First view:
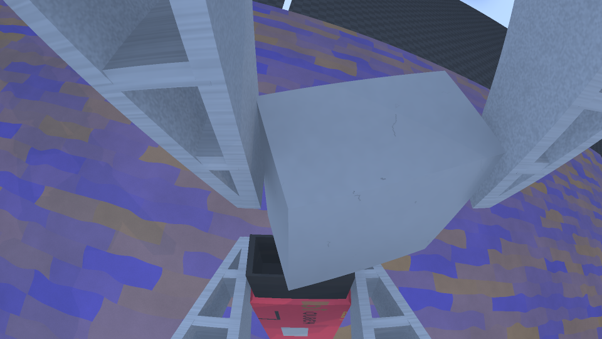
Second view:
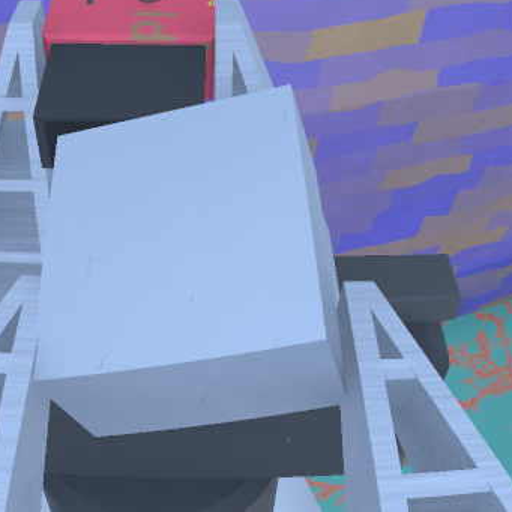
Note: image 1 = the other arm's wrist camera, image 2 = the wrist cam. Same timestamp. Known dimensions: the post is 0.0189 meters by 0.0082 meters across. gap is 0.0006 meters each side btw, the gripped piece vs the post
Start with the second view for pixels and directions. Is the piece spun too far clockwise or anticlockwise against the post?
anticlockwise

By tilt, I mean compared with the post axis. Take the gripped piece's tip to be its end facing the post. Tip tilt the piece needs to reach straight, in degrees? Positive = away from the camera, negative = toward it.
+3°

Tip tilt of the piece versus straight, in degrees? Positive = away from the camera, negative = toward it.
-3°

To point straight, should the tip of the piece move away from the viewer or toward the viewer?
away

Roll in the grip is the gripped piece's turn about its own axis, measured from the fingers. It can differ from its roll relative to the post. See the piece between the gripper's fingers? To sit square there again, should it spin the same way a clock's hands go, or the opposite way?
It should spin the same way as a clock's hands, by 17°.

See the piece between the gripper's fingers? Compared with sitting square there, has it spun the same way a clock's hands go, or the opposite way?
It has spun the opposite way to a clock's hands, by 17°.

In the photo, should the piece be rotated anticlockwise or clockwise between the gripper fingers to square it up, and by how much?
It should be rotated 17° clockwise between the fingers.

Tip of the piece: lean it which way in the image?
Right

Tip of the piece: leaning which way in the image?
Left

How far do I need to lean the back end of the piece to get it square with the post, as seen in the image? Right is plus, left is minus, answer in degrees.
-2°

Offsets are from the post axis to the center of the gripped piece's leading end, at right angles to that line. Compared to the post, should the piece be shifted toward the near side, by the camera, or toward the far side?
Toward the far side, 3.3 mm.

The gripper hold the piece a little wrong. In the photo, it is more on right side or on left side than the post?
Right side
